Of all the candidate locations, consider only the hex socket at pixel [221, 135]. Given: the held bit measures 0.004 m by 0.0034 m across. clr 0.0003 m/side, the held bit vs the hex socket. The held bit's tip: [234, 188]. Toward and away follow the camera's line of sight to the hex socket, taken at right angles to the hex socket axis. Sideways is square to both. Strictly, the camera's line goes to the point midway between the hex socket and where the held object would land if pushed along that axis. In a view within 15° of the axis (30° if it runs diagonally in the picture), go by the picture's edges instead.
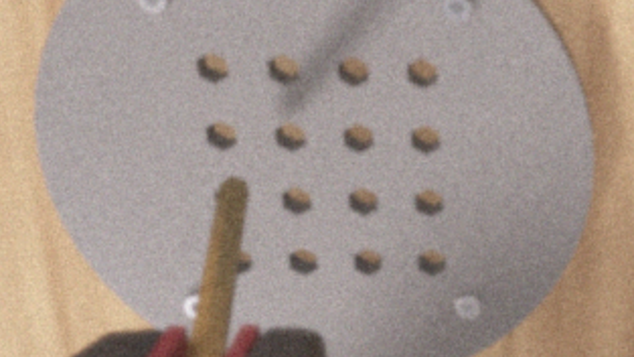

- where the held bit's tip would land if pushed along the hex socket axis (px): [247, 166]
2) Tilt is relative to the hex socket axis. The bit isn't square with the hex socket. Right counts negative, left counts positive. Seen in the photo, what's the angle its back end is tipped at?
-8°
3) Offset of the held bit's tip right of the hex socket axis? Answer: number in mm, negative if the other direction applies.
5.0
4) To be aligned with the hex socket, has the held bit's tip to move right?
no
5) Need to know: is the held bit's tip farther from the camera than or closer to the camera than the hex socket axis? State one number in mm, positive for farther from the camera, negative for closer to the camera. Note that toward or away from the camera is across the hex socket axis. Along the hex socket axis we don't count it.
2.2
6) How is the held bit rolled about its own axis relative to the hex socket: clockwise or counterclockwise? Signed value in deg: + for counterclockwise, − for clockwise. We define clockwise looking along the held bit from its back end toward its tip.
2
